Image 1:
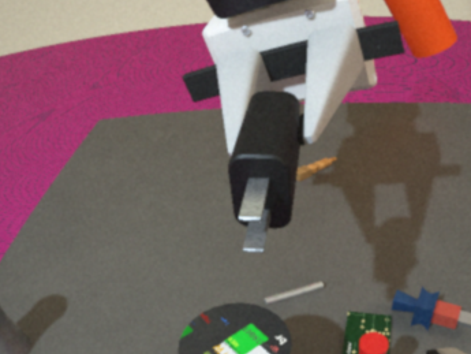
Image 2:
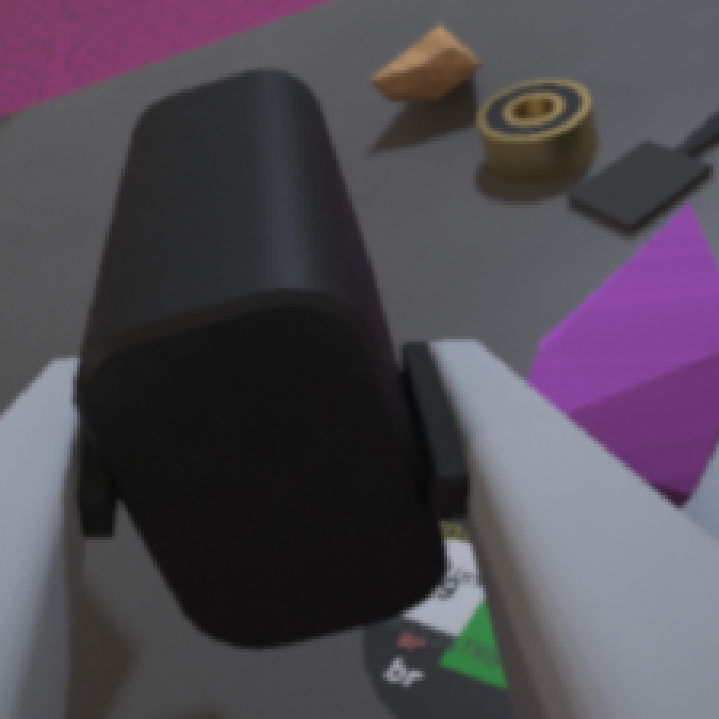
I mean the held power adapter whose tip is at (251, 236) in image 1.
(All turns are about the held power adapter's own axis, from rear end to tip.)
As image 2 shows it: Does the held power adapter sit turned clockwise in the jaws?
no
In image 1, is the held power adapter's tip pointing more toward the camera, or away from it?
toward
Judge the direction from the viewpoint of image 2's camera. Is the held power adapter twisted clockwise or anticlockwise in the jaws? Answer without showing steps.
anticlockwise
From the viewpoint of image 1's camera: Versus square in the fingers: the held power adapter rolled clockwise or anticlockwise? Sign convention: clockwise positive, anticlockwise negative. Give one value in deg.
15.5
